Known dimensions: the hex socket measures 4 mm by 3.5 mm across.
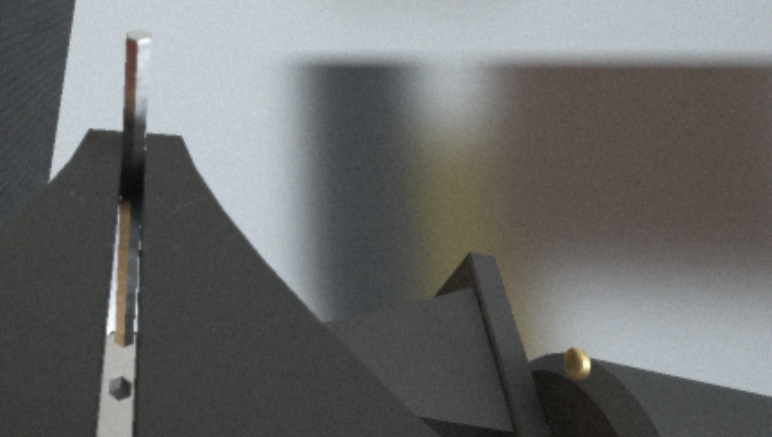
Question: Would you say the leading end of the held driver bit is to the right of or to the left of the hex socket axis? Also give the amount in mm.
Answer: 0.2 mm right

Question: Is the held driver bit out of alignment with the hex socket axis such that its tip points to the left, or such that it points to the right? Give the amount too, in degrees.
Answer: 1° right

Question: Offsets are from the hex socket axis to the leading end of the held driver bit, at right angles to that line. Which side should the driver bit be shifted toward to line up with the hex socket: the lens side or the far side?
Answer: the lens side

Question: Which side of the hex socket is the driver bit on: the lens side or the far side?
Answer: the far side

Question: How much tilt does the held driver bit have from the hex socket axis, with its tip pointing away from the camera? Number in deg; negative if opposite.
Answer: -10

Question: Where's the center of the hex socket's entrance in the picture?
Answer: [119, 387]

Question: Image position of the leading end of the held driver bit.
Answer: [124, 339]

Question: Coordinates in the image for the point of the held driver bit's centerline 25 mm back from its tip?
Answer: [130, 209]

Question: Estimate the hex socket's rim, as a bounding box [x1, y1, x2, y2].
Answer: [108, 375, 131, 399]

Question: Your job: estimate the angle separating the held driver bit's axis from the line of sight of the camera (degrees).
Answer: 40

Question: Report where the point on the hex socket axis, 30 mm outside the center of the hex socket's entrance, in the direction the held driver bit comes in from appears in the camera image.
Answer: [127, 273]

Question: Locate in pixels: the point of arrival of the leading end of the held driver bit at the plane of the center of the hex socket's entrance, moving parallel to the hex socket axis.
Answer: [121, 377]

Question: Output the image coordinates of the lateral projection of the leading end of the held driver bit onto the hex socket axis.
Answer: [122, 349]
